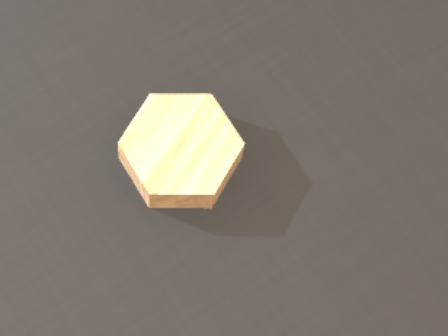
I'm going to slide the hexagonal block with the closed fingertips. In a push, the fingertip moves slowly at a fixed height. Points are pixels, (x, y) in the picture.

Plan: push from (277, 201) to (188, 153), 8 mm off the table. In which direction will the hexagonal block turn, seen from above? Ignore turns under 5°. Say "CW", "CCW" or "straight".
straight
